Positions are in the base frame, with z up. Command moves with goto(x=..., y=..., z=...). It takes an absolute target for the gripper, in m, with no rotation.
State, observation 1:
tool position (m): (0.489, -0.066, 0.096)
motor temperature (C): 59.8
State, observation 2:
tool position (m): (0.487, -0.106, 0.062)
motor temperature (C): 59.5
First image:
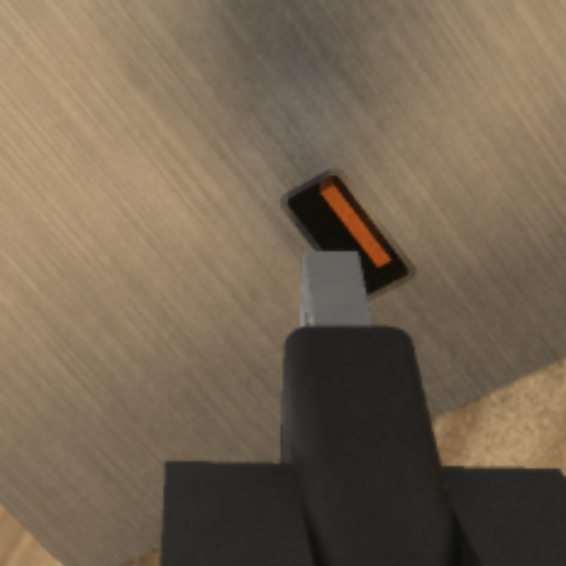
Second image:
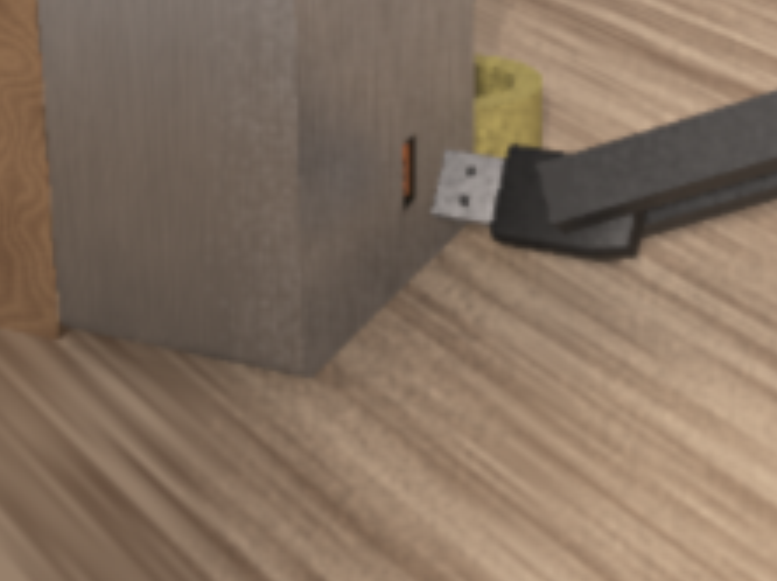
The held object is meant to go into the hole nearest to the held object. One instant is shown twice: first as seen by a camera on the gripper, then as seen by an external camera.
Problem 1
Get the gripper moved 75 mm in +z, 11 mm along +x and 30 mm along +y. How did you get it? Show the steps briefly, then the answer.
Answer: Now at (0.487, -0.106, 0.062)
Move by (0.011, 0.030, 0.075)
x: 0.487 + 0.011 = 0.498
y: -0.106 + 0.030 = -0.076
z: 0.062 + 0.075 = 0.137
So: goto(x=0.498, y=-0.076, z=0.137)
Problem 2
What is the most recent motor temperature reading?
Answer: 59.5 C
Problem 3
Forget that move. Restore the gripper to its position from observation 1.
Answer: goto(x=0.489, y=-0.066, z=0.096)
